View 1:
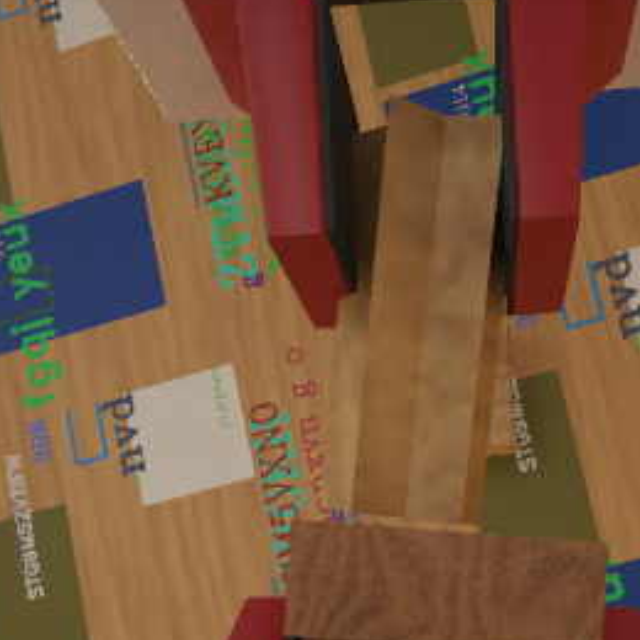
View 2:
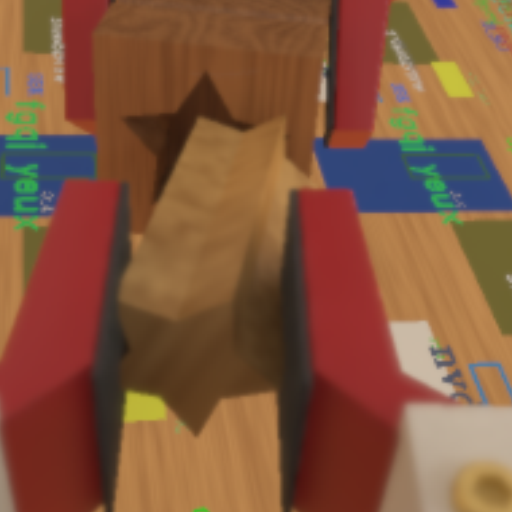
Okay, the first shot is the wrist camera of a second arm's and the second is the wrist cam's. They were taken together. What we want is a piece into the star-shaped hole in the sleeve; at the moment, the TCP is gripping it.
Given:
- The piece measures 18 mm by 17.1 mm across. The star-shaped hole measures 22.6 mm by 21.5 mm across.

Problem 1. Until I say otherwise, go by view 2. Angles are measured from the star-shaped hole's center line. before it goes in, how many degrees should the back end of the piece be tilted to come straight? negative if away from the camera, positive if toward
-2.5°
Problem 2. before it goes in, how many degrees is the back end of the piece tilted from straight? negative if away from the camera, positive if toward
+2.5°
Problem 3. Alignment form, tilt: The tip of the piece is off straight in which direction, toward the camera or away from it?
The tip is off straight by 2.5° away from the camera.
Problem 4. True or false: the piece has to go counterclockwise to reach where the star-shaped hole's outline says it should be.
True.
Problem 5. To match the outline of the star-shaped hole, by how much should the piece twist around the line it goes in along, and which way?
Anticlockwise, 26.0°.
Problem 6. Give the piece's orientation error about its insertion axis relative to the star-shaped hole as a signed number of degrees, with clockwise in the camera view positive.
26.0°
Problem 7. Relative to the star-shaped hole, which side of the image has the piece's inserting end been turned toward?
Right
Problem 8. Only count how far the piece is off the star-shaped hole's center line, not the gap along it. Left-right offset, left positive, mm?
-6.3 mm
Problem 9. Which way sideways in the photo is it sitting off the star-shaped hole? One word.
right
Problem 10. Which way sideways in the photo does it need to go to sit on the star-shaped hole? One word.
left
